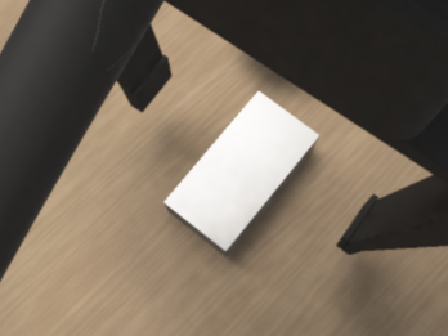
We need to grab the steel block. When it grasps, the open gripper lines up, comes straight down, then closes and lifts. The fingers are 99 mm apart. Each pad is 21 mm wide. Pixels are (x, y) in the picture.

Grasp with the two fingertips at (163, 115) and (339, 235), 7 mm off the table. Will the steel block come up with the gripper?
Yes.
